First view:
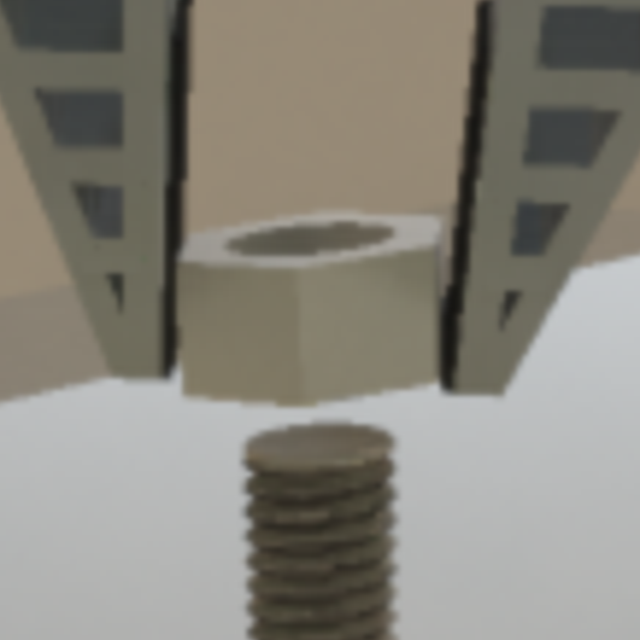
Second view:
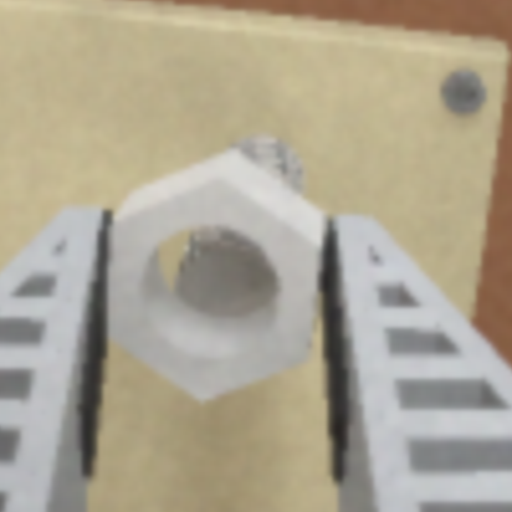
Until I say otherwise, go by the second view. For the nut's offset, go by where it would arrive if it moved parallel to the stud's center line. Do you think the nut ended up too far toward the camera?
Yes
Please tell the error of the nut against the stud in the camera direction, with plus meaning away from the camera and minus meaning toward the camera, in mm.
-6 mm
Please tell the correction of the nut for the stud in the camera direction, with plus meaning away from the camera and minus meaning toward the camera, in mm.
+6 mm
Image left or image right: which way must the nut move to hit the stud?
Image right
